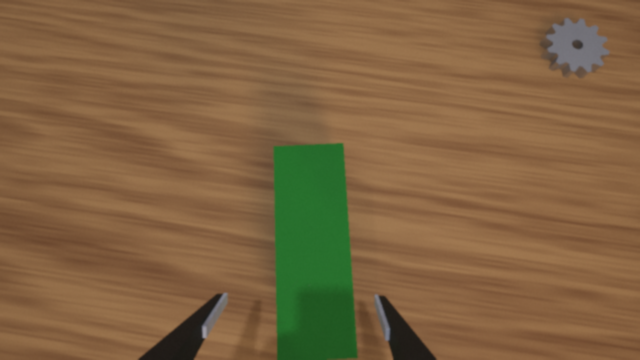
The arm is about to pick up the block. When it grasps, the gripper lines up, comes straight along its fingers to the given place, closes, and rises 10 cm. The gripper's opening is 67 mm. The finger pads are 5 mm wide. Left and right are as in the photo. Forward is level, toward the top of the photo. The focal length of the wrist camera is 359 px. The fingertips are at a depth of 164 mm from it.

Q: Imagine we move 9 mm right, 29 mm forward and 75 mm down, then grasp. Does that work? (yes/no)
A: yes

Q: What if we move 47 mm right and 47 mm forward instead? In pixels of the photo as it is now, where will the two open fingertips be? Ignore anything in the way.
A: (329, 197) and (467, 198)

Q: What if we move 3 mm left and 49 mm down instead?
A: (243, 290) and (357, 292)

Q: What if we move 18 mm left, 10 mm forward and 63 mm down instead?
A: (226, 273) and (332, 274)

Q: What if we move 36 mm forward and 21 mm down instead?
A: (241, 223) and (366, 225)
